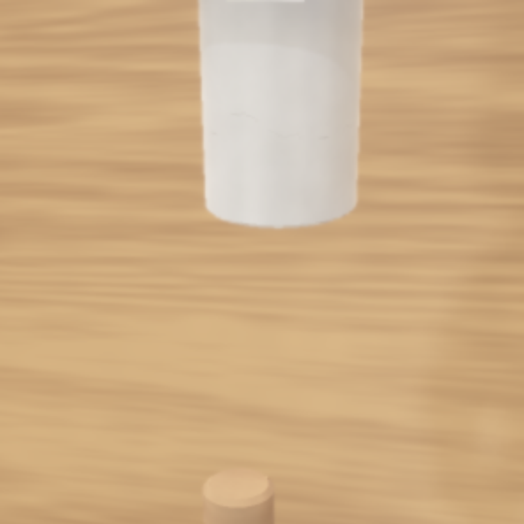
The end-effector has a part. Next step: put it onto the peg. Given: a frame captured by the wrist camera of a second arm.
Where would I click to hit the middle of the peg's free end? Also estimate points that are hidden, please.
[238, 483]

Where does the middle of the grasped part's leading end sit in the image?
[280, 205]

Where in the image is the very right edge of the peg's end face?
[268, 482]

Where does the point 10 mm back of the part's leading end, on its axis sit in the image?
[280, 75]

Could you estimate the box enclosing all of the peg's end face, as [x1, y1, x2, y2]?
[208, 468, 268, 498]

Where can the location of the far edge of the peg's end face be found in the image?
[238, 468]

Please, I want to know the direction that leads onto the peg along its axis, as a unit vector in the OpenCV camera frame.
[0.02, 0.86, 0.50]

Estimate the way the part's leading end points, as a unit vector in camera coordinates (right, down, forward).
[0.02, 0.86, 0.50]

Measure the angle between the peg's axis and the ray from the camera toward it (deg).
59 degrees

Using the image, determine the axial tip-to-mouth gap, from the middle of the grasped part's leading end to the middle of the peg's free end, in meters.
0.0233 m

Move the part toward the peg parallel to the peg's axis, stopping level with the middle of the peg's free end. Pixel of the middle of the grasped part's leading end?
[281, 458]

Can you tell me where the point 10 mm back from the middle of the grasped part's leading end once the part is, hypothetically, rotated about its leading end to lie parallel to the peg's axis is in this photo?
[280, 75]

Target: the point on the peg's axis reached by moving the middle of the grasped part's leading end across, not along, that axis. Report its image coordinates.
[232, 223]

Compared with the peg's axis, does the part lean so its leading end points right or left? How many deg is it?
0 degrees

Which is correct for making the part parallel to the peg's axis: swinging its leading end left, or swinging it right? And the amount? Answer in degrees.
0 degrees

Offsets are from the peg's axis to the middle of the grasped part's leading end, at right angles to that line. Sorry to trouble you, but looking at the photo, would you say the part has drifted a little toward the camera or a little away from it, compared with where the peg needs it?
away
